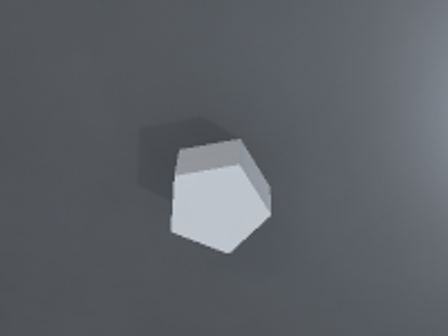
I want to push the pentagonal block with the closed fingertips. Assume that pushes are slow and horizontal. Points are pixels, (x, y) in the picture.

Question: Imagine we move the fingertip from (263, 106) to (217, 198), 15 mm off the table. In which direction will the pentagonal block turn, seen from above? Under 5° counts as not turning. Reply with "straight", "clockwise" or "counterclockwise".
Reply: straight
